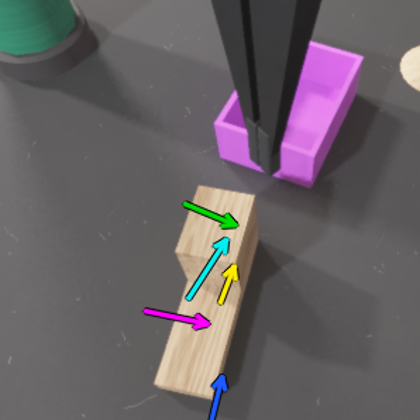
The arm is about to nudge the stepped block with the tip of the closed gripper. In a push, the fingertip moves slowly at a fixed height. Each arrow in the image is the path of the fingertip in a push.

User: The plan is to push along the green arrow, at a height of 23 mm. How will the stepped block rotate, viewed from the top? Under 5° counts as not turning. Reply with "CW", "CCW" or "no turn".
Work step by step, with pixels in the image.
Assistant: The push goes from (185, 204) to (235, 224).
In the image, it goes mostly right.
The center of mass is at (216, 270).
The push's line passes above the center of mass.
Pushing right, above the center of mass, turns it clockwise.
Answer: CW
